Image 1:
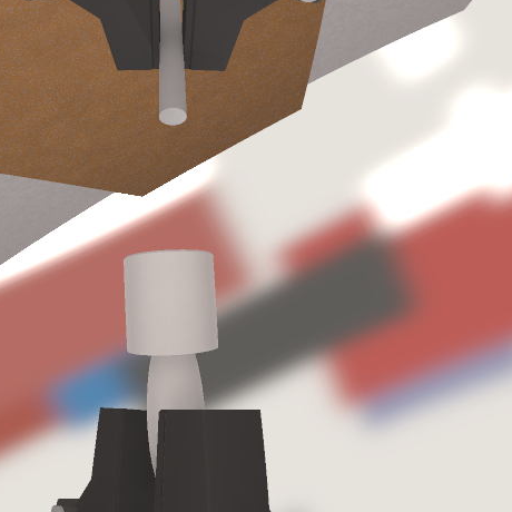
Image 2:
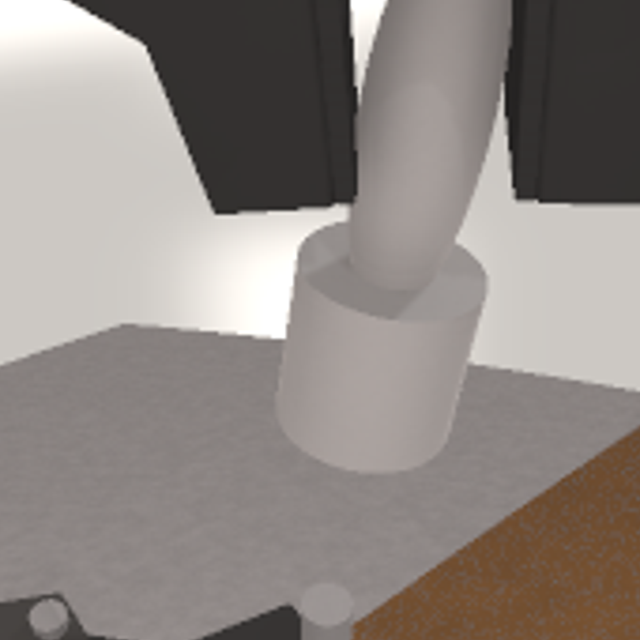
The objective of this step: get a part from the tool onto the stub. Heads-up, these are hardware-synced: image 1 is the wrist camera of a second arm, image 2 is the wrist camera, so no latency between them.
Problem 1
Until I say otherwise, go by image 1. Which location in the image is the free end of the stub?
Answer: (172, 116)
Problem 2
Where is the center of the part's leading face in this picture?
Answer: (168, 256)
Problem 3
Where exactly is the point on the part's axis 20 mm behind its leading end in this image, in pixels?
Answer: (174, 378)
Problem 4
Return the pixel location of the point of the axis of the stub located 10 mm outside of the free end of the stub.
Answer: (173, 160)
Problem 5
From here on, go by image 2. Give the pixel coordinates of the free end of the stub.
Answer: (327, 604)
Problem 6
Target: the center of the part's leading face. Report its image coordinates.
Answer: (362, 417)
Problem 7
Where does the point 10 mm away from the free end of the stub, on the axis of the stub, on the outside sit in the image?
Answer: (329, 544)
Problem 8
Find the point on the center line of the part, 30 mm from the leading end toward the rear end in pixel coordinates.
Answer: (431, 91)
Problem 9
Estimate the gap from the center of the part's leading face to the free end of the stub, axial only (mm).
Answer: 27.1 mm
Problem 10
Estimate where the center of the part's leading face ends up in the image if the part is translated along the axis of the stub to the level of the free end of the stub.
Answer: (350, 602)
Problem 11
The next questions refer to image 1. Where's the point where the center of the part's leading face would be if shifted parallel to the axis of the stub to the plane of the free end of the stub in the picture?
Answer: (167, 123)
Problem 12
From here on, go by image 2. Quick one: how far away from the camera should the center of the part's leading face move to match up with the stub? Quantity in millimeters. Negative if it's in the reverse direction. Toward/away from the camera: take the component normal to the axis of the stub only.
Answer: -0.4
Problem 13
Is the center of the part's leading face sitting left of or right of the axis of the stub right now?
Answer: right
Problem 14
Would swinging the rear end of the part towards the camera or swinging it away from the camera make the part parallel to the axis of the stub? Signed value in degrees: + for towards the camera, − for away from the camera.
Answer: 7.5
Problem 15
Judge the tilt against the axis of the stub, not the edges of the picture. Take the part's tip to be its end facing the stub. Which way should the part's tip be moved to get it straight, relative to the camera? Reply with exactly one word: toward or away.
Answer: away
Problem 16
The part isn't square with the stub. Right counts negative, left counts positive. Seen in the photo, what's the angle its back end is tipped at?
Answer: -5.8°
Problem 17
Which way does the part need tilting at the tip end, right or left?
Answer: Right
